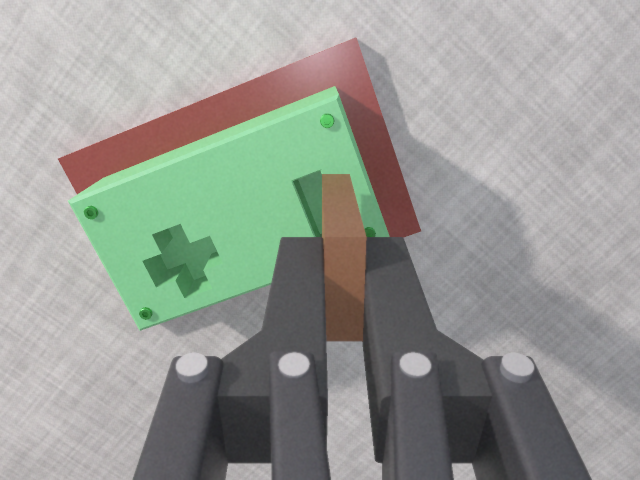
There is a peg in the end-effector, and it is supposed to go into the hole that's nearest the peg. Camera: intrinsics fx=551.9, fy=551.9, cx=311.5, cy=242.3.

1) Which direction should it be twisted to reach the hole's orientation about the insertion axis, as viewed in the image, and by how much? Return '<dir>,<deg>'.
counterclockwise,21

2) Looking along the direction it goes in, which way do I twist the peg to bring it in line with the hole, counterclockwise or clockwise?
Twist it 21° counterclockwise.

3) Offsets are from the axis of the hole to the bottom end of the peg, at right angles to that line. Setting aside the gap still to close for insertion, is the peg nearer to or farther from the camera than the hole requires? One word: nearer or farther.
nearer

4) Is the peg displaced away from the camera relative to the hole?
No

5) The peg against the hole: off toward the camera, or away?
toward the camera

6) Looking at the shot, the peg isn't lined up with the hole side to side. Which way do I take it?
Left

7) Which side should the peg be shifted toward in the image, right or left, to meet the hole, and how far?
Left, 4.3 mm

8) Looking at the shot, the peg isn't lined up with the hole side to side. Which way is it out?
Right
